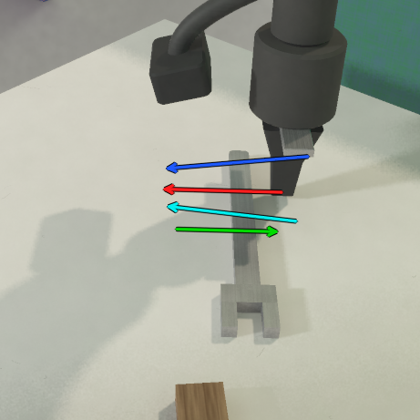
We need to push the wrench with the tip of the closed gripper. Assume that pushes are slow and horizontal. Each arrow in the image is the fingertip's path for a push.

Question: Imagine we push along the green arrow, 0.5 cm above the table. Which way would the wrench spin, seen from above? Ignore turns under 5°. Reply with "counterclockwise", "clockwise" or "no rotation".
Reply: clockwise
